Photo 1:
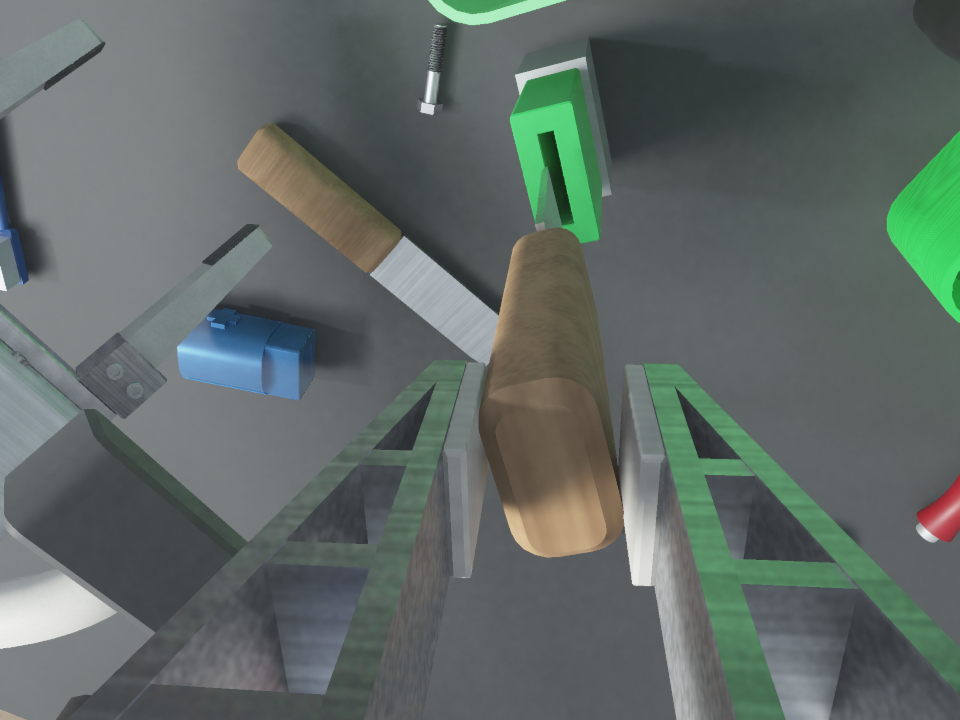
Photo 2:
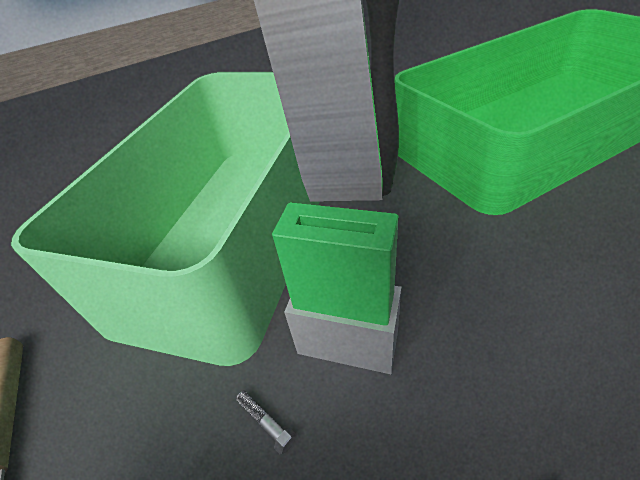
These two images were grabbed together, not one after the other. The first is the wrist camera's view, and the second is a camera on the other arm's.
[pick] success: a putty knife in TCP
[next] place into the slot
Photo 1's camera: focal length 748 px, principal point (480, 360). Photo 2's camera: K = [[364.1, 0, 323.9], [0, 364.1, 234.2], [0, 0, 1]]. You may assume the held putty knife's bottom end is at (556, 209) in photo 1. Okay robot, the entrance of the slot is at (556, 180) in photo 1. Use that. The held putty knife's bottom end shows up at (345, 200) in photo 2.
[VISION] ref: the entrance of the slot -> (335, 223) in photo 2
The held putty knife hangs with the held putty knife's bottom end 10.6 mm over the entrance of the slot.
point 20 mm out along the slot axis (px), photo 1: (551, 207)
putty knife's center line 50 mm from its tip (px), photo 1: (555, 266)
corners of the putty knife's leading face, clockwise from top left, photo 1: (544, 167), (547, 166), (567, 249), (564, 250)
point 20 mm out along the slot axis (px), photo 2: (329, 172)
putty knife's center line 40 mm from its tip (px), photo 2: (317, 55)
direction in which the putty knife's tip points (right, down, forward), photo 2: [0.20, 0.77, 0.60]
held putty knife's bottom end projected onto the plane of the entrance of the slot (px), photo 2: (347, 226)
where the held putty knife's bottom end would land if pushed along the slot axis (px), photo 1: (558, 195)
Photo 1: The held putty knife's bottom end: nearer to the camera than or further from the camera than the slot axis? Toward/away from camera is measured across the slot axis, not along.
further
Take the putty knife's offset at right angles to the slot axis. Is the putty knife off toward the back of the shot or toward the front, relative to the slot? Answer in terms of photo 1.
Toward the back
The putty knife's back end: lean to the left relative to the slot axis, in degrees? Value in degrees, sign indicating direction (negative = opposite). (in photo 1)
-2
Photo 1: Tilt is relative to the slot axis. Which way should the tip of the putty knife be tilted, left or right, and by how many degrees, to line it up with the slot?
Right, 2 degrees
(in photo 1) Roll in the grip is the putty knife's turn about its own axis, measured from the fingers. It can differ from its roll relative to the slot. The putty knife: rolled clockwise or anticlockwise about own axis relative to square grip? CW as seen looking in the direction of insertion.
anticlockwise
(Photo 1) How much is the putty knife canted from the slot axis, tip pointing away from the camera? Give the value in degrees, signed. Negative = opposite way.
9
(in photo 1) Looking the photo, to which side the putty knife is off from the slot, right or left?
Right
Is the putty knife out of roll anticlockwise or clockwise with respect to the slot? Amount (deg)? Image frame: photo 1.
anticlockwise, 1°
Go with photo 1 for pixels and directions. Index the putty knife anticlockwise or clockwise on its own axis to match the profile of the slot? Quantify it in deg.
clockwise, 1°
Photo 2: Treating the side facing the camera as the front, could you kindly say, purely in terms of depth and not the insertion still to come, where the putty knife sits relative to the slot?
In front of it
